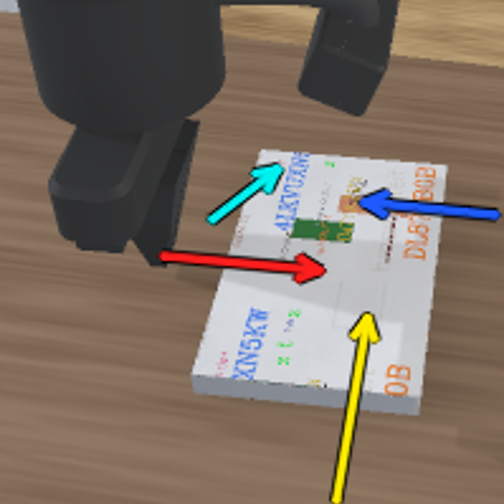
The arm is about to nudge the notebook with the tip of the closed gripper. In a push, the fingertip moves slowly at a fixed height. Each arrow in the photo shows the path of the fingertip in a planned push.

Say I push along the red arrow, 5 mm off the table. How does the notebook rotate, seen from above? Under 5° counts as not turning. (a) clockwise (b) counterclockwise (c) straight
c
